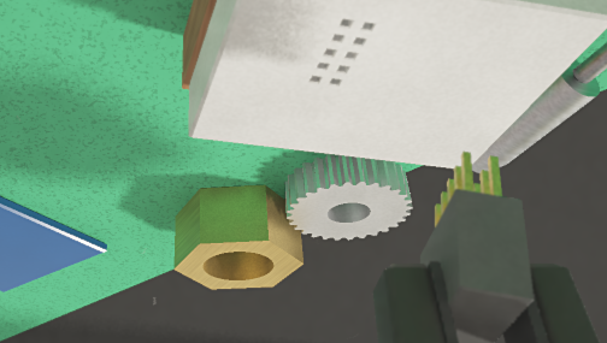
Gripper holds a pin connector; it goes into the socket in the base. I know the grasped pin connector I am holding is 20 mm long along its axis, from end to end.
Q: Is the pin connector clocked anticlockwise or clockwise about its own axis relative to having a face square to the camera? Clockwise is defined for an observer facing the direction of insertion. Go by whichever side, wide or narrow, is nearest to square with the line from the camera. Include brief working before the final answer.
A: Across its leading end, its midline runs from (447, 180) to (481, 186)
Square to the camera, that would run from (447, 183) to (481, 183)
So it's rolled about 17° clockwise
Answer: Clockwise
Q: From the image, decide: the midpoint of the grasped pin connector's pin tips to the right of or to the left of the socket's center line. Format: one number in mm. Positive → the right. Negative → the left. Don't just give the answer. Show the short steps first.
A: Leading end at (464, 183), socket at (340, 54)
Gap along the axis ≈ 21.5 mm
Pushed straight in, it lands at (432, 65)
Its miss has a component of 87.1 px to the right
Scale that way ≈ 6.44 px/mm
Offset = 87.1 / 6.44 = 13.5 mm
Answer: 13.5
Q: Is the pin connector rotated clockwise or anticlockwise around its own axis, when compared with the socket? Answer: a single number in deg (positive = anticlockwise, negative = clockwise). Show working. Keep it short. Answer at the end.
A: Across its leading end, its midline runs from (447, 180) to (481, 186)
Matched to the socket, that would run from (449, 179) to (479, 188)
So it's rolled about 12° anticlockwise
Answer: 12
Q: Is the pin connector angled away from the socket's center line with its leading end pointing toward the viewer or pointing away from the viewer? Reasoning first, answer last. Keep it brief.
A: If it were straight, the pin connector would be seen about 63° from end-on
It's seen about 57° from end-on
Its tail end leans 63 - 57 = 6° toward the viewer, so its leading end points away from the viewer
Answer: Away
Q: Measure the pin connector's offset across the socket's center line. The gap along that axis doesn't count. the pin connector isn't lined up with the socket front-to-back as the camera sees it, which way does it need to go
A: forward, toward the camera
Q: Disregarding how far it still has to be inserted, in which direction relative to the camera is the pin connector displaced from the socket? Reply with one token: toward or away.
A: away
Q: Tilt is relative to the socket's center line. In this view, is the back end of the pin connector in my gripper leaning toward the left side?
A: Yes
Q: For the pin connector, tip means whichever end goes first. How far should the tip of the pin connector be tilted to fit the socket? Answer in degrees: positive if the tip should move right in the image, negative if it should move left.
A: -10°
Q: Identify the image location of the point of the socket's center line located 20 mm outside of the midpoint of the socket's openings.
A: (358, 163)
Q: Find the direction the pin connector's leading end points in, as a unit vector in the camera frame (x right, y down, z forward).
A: [0.20, -0.73, 0.65]
